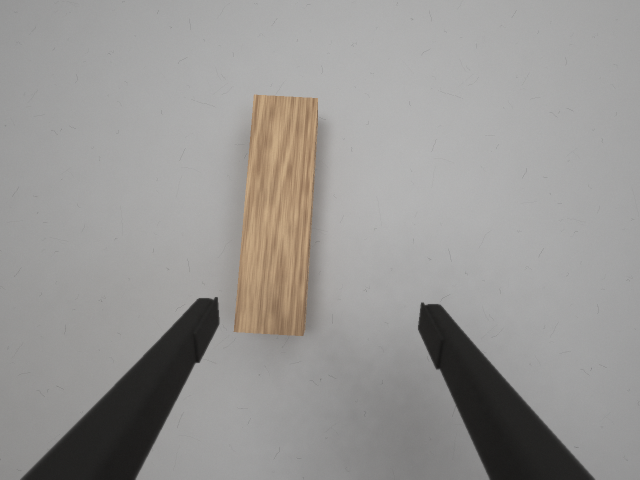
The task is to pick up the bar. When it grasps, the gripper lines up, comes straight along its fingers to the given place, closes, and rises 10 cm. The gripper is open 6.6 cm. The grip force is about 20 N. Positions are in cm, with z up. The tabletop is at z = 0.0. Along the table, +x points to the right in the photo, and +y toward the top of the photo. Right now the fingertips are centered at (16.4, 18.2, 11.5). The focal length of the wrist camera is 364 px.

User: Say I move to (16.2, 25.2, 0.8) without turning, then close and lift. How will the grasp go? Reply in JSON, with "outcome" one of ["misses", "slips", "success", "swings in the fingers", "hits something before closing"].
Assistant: {"outcome": "hits something before closing"}

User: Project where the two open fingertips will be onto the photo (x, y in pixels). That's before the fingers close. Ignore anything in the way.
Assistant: (264, 189) and (366, 192)

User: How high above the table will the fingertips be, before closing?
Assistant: 0.8 cm

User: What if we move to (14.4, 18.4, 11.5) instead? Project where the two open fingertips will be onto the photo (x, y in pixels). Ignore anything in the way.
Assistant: (158, 304) and (358, 309)

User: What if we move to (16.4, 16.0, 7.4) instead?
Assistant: (242, 354) and (393, 358)

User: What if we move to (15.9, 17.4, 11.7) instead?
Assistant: (199, 337) and (405, 343)

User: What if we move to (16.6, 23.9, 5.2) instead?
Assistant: (259, 191) and (387, 194)

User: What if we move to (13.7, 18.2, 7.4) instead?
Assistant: (182, 304) and (331, 307)

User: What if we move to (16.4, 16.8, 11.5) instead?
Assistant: (217, 354) and (420, 359)

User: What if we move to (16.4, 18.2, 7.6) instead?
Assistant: (243, 304) and (394, 308)
